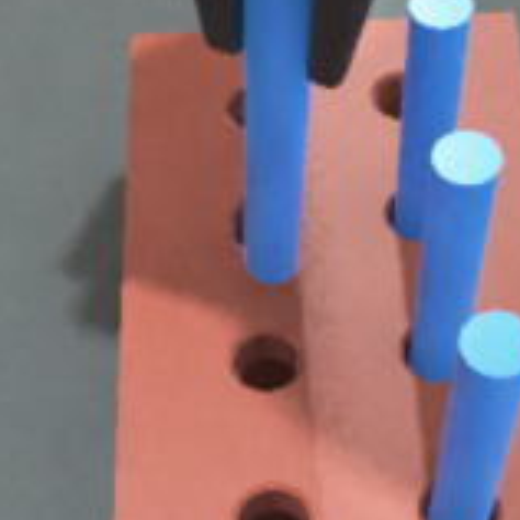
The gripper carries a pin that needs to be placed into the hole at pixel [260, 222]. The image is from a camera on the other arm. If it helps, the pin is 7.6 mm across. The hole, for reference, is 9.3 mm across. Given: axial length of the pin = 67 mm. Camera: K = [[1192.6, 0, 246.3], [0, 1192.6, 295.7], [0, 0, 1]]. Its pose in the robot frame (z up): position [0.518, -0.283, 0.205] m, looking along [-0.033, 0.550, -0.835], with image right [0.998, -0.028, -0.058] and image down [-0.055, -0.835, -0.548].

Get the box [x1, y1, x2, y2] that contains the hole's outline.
[230, 198, 290, 247]
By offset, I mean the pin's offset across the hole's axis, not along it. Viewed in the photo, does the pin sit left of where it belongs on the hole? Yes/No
No
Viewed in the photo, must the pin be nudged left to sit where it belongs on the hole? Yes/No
Yes
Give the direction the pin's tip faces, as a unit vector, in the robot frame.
[-0.05, 0.14, -0.99]
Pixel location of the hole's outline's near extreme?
(262, 247)
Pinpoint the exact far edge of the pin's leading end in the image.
(270, 238)
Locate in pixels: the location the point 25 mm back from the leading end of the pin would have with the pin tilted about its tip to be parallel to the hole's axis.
(264, 150)
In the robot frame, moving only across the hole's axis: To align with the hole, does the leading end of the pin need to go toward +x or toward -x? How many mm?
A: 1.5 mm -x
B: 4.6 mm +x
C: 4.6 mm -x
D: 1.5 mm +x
A
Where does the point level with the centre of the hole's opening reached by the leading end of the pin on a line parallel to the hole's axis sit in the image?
(272, 267)
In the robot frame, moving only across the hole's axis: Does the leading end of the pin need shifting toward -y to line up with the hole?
No
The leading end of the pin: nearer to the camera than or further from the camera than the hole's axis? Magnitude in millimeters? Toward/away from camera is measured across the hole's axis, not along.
8.5 mm nearer
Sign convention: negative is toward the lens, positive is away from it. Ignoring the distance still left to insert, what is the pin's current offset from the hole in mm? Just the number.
-8.5
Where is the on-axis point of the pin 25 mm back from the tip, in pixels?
(275, 172)
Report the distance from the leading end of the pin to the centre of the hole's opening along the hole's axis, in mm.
1.8
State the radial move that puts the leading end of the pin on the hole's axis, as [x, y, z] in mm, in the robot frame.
[-1.5, 8.5, 0.0]
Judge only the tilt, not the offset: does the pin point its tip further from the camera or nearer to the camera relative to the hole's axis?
Further
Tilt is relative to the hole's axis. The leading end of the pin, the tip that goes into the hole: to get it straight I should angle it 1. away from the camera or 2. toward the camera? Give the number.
2
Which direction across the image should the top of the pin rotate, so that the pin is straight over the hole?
Left
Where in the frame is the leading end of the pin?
(271, 260)
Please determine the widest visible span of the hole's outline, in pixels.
61
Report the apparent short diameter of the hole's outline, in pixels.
49
